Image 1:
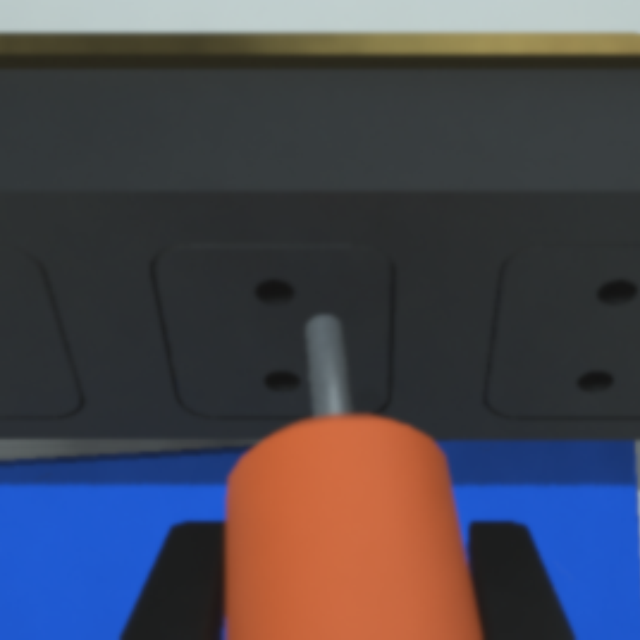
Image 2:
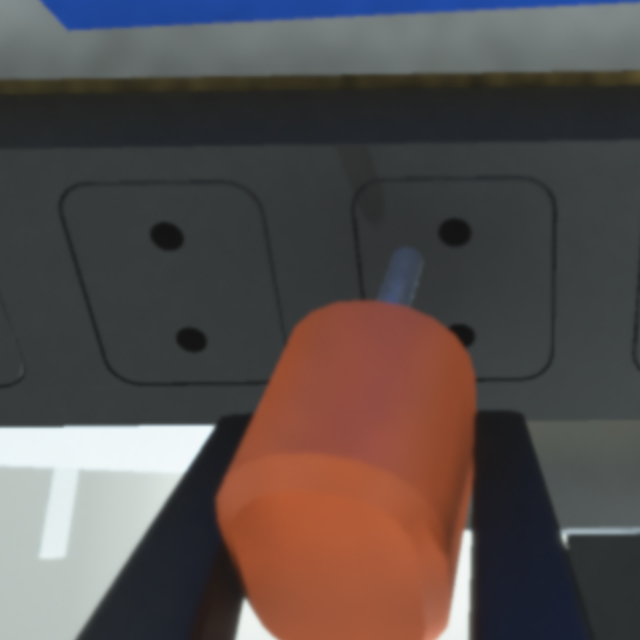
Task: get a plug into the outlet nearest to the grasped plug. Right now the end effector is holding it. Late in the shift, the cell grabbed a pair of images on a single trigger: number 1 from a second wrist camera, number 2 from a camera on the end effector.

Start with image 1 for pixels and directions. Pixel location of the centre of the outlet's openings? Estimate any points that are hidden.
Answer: (278, 339)
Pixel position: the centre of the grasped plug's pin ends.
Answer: (325, 376)
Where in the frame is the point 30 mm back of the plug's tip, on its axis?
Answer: (348, 610)
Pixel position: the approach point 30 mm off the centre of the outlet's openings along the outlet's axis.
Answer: (261, 569)
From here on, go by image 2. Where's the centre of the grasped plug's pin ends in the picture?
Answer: (413, 309)
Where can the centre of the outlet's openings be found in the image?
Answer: (457, 286)
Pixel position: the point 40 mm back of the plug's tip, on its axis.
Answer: (345, 540)
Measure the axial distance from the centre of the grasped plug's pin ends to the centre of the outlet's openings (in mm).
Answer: 5.8 mm
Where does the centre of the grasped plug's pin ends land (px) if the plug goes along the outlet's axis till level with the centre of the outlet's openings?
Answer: (416, 288)
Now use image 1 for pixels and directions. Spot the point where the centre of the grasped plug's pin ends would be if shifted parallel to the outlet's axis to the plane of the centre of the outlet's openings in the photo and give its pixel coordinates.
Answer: (326, 338)
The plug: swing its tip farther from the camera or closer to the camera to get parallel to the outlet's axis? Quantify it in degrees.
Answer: Closer, 5°
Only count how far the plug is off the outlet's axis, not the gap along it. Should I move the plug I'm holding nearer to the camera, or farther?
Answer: I should move it farther.
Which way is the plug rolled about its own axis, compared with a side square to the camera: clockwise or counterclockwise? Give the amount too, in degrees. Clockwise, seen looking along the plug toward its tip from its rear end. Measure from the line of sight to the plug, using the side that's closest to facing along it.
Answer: Clockwise, 2°
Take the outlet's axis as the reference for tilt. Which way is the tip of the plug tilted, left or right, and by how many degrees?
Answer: Left, 6 degrees
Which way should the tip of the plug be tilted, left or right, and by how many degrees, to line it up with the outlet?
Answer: Right, 6 degrees
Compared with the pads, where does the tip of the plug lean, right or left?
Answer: Left
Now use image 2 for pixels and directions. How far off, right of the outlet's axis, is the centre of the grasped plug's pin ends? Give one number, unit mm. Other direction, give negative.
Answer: -6.2
